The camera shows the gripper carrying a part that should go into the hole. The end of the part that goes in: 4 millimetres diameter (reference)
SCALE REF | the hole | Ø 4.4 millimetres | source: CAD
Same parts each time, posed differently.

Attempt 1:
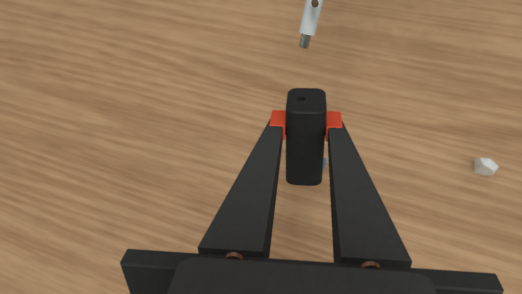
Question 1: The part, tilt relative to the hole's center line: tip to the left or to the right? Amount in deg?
12 deg left
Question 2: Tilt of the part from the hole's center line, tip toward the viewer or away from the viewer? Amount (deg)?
8 deg toward
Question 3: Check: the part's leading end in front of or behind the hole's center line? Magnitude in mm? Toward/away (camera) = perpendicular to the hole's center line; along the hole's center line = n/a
2.9 mm in front
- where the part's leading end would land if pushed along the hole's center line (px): (302, 101)

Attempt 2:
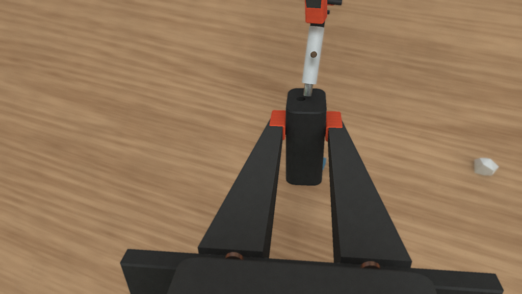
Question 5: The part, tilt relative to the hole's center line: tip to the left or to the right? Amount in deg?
6 deg left
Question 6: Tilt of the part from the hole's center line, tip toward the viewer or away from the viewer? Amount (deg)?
20 deg toward
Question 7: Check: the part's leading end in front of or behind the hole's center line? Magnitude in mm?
1.0 mm in front
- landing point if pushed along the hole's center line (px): (307, 100)

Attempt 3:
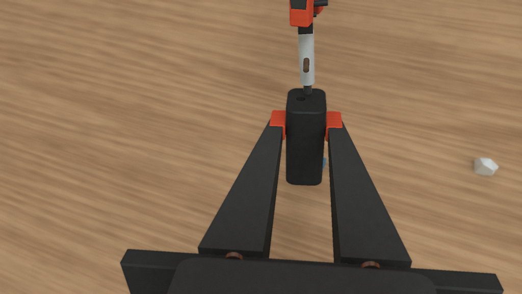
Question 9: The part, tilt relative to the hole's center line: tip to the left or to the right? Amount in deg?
3 deg right
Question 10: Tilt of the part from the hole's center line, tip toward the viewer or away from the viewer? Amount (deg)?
7 deg away
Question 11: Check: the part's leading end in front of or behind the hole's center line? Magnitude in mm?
4.0 mm behind
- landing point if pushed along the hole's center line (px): (307, 95)

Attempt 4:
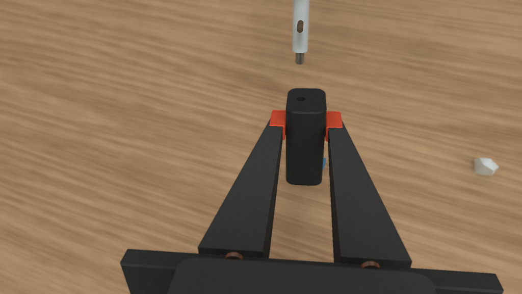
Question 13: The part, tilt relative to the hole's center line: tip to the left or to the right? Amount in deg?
0 deg
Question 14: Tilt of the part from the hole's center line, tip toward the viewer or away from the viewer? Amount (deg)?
1 deg away
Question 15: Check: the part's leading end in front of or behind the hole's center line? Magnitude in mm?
3.1 mm behind
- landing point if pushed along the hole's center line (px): (298, 96)

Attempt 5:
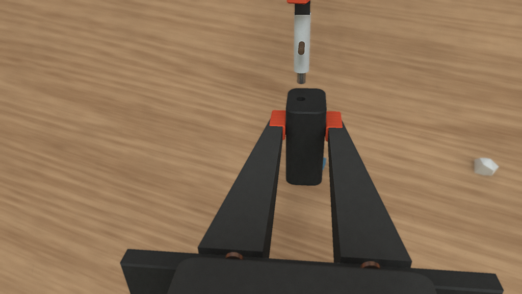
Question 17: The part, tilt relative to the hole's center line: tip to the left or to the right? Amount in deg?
0 deg
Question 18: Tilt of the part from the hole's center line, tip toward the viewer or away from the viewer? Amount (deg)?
1 deg away
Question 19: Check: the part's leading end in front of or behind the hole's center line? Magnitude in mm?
2.1 mm in front
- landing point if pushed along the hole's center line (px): (300, 100)

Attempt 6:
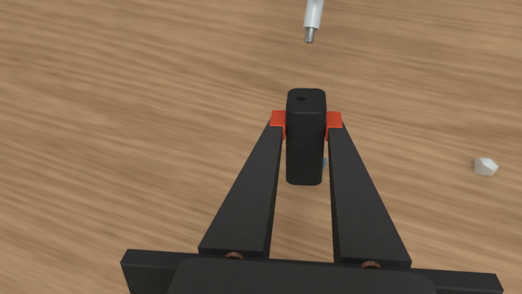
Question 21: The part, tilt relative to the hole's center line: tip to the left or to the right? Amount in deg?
8 deg left
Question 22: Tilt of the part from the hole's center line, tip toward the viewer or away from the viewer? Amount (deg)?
28 deg toward
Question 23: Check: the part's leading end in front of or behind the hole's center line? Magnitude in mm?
1.9 mm in front
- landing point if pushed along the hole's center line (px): (306, 100)

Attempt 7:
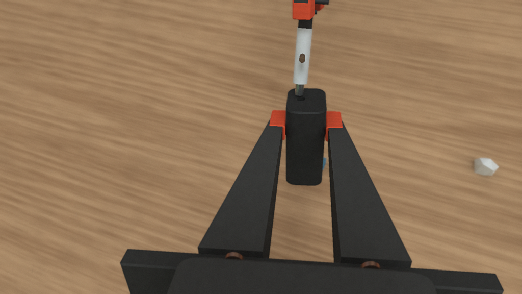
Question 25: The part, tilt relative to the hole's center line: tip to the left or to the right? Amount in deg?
4 deg left
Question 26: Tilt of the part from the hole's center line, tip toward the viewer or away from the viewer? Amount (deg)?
10 deg toward
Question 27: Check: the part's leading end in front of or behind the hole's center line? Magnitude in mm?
3.2 mm behind
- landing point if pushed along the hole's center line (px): (298, 96)

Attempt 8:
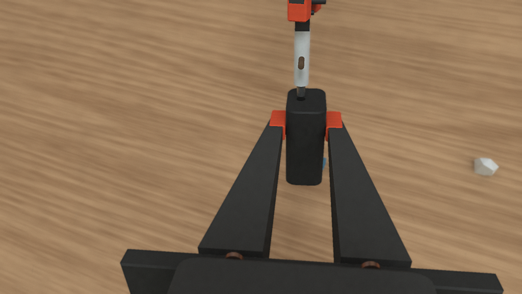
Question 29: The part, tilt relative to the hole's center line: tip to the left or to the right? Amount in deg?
0 deg
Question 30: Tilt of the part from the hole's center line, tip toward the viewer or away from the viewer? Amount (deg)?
0 deg
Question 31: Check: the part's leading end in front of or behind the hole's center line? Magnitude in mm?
0.0 mm
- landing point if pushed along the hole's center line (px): (300, 98)
